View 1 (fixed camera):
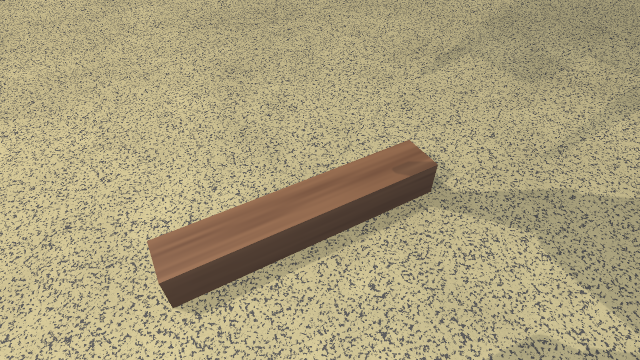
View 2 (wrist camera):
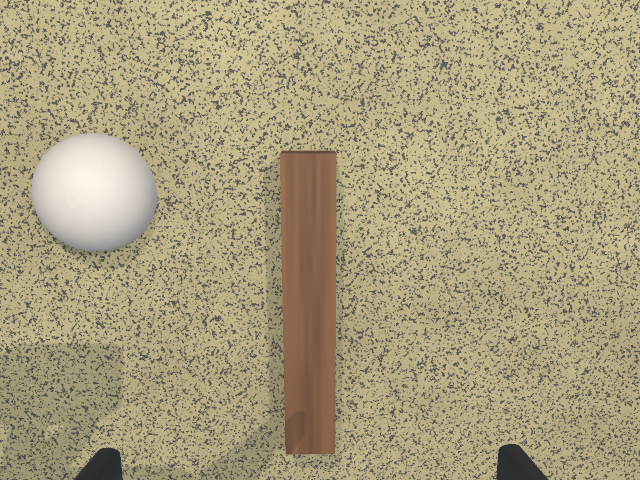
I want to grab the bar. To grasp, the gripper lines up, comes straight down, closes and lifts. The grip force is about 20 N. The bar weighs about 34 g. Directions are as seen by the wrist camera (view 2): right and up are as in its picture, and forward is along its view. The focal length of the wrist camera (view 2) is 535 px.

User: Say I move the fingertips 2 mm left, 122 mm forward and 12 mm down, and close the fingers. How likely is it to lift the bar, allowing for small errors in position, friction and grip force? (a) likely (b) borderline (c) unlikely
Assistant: a

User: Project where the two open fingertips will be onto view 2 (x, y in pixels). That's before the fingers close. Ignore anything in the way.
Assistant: (218, 376) and (401, 375)

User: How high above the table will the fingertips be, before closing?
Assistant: 14 mm

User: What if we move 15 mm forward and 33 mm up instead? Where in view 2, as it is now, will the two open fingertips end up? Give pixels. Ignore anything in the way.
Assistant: (145, 305) and (476, 303)

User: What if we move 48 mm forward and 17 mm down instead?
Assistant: (180, 454) and (445, 452)

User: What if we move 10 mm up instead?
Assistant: (121, 419) and (497, 416)

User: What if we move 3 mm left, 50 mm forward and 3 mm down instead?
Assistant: (173, 408) and (435, 406)
